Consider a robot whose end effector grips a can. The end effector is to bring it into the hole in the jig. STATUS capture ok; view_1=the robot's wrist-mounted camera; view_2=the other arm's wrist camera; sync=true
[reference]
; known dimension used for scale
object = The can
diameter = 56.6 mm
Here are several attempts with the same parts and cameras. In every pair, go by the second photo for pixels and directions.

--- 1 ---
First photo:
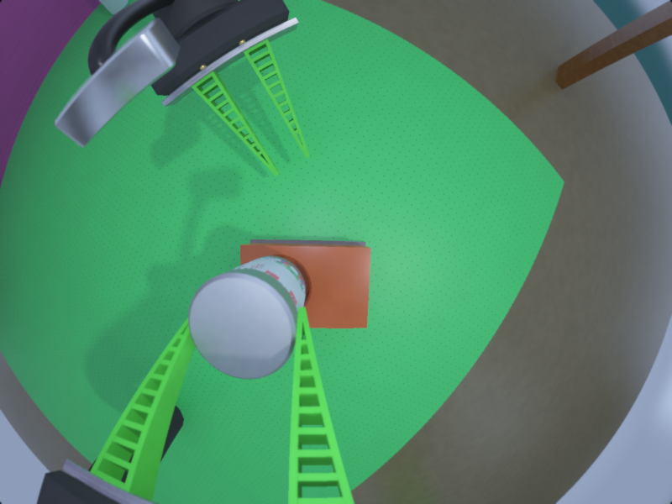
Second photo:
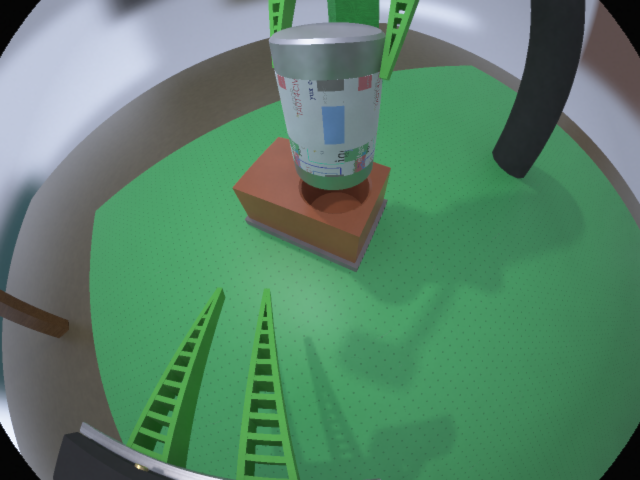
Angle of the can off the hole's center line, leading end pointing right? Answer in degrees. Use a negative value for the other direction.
0
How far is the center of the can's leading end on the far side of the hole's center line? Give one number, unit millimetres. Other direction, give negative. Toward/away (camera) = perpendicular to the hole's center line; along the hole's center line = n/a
-4.1
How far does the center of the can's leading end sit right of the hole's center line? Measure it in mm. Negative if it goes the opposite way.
-0.5

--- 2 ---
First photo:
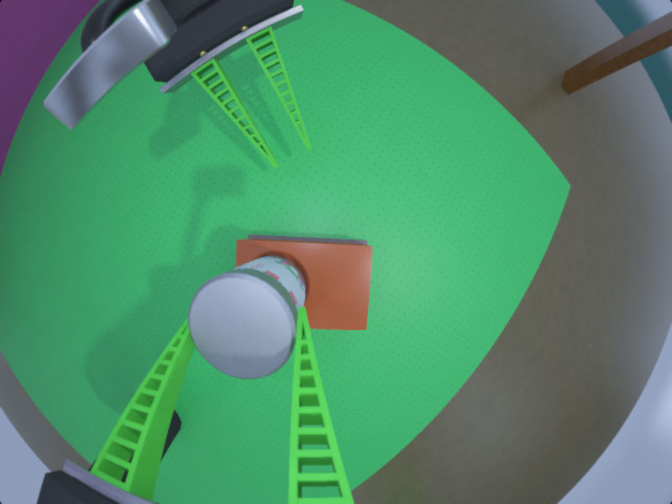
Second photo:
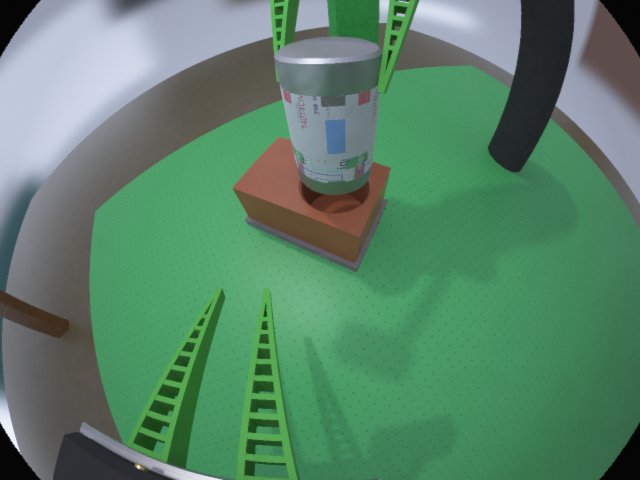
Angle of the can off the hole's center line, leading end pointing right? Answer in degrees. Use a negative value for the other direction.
0
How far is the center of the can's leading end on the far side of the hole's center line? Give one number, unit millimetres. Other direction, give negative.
+0.3
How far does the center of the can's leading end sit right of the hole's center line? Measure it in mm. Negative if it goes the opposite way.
-0.1
